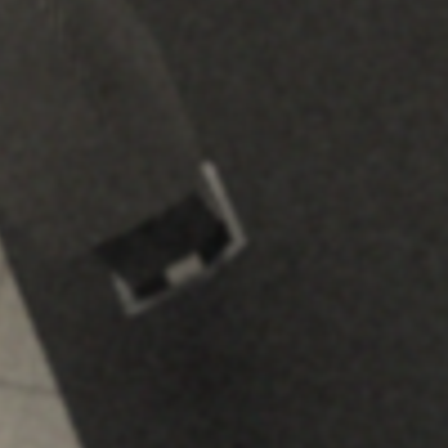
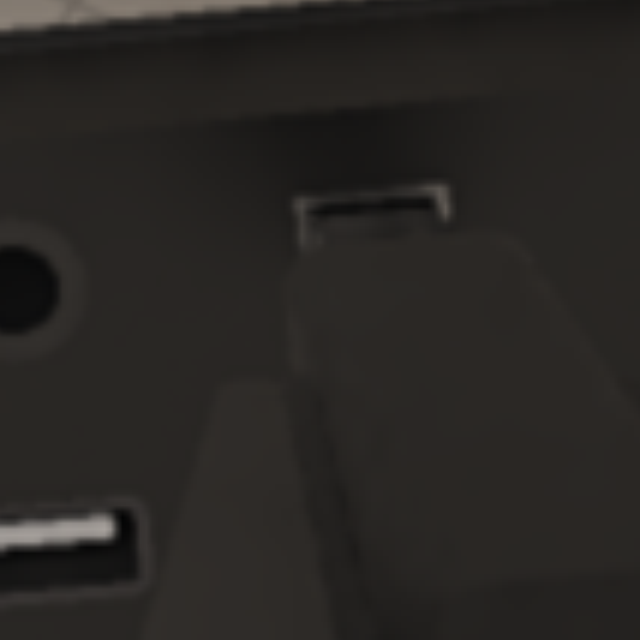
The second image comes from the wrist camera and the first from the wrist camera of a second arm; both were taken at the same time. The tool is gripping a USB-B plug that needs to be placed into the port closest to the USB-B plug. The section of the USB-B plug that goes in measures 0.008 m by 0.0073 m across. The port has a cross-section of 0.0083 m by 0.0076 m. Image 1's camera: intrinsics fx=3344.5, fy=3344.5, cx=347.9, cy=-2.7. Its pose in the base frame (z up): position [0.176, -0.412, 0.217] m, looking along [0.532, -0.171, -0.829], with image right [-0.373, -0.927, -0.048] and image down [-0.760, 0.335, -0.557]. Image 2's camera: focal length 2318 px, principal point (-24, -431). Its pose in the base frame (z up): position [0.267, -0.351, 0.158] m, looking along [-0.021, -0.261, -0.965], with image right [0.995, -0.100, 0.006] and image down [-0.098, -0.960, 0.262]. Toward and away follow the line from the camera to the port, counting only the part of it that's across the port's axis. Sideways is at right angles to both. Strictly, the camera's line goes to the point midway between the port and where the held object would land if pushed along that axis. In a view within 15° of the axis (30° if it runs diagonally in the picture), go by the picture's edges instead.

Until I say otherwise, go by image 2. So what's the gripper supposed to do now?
Tilt the USB-B plug's rear end 7° farther from the camera, pivoting on its tip. Then guide it straight in.
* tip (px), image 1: (159, 215)
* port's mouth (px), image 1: (166, 229)
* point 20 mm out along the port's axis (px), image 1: (95, 79)
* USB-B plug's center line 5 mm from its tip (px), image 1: (133, 184)
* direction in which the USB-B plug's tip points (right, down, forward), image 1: [0.28, 0.45, 0.85]
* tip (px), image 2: (381, 269)
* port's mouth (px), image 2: (376, 256)
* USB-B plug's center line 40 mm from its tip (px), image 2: (512, 548)
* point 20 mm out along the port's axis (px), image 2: (435, 413)
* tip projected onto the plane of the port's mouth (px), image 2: (376, 255)
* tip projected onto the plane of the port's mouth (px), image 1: (165, 229)
